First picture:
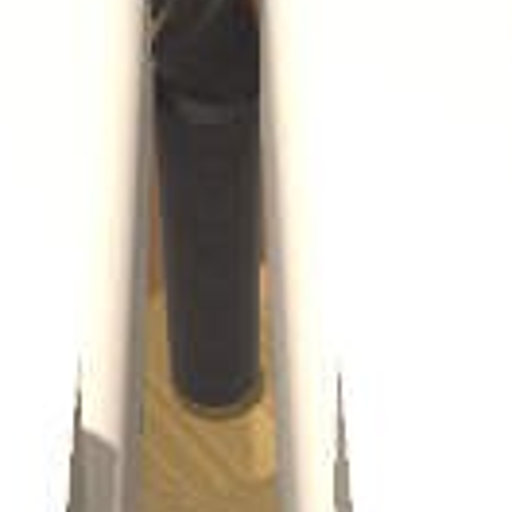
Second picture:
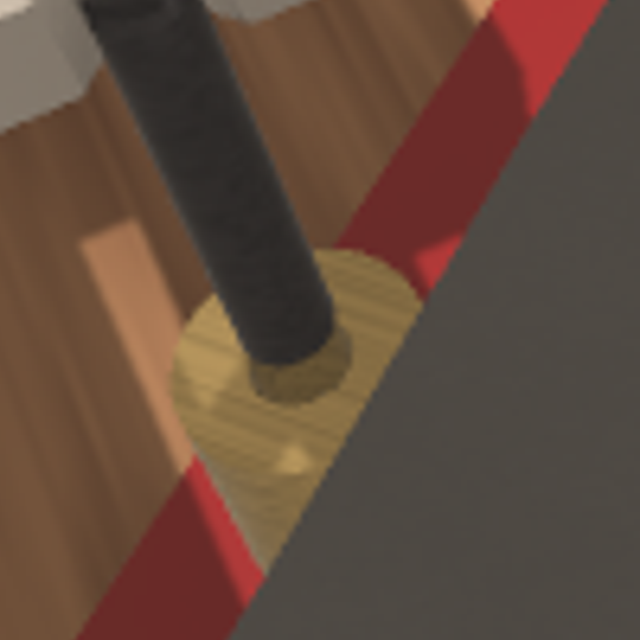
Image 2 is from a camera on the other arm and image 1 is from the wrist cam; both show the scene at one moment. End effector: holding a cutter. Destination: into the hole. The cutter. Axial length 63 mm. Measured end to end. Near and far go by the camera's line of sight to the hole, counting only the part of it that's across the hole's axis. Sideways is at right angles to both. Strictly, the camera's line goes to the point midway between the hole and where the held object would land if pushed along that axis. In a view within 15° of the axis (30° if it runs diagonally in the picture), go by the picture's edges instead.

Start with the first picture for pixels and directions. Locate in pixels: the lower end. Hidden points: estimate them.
(214, 371)
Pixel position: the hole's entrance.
(217, 378)
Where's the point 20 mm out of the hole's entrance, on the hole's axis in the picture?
(215, 182)
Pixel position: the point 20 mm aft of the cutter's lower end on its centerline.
(208, 175)
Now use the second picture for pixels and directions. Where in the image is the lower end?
(290, 329)
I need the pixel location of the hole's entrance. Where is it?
(299, 358)
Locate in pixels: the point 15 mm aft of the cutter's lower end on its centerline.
(213, 159)
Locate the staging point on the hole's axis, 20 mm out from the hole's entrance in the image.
(193, 136)
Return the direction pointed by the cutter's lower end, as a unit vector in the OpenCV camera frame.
[0.12, 0.65, 0.75]
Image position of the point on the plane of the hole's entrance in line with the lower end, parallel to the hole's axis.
(299, 348)
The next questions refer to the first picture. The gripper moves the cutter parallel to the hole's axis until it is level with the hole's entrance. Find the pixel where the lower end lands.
(214, 387)
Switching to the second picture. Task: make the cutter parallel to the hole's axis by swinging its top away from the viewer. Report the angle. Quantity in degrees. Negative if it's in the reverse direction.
-1
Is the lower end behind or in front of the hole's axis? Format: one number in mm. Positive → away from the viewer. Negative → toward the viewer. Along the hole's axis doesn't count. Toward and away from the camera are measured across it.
1
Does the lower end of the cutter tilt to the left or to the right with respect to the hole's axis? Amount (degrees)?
1 degree left
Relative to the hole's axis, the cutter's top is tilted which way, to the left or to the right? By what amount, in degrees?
1 degree right
